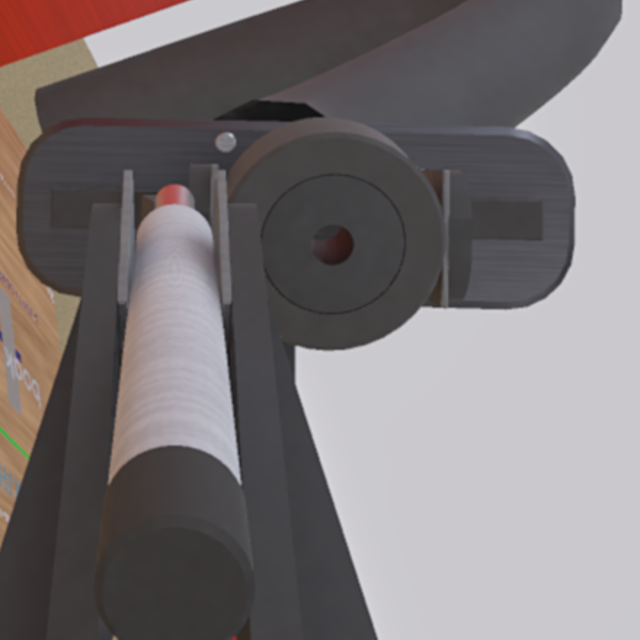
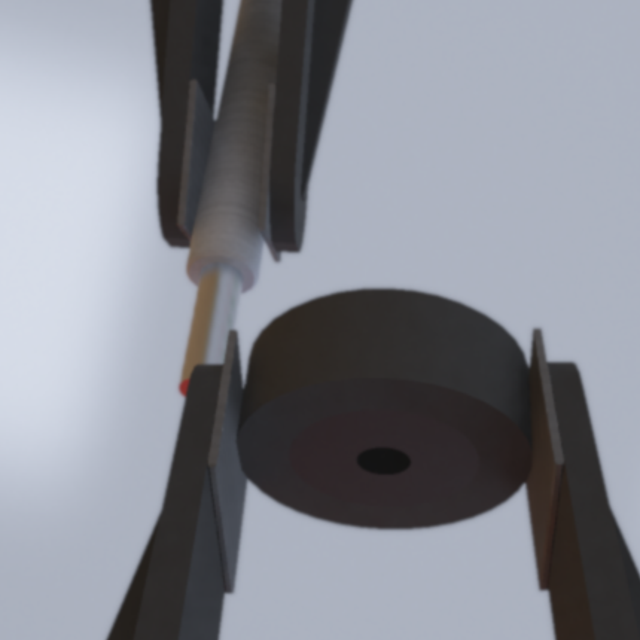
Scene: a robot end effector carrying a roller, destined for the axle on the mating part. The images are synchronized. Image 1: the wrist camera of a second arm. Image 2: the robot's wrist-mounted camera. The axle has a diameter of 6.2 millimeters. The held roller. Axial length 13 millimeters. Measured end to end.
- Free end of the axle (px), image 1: (174, 204)
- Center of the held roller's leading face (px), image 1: (332, 245)
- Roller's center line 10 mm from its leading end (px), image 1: (324, 227)
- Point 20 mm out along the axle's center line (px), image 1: (174, 174)
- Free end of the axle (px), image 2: (201, 390)
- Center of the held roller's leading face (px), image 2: (388, 370)
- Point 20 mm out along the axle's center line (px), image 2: (177, 526)
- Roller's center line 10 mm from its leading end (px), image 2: (385, 437)
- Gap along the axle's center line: 0 mm
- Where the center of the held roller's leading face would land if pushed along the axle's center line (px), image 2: (388, 369)
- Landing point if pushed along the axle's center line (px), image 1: (332, 245)
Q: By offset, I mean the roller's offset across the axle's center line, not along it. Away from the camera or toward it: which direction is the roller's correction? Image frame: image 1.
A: Toward the camera.
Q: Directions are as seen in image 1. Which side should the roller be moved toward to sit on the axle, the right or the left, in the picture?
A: left
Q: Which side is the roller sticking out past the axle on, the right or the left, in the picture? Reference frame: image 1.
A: right
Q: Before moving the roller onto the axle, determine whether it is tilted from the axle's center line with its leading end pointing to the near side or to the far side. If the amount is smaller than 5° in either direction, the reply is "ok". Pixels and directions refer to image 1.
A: ok
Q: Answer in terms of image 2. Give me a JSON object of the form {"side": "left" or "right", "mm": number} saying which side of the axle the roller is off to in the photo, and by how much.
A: {"side": "right", "mm": 24}
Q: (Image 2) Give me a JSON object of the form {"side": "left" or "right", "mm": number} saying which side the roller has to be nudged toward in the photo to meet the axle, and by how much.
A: {"side": "left", "mm": 24}
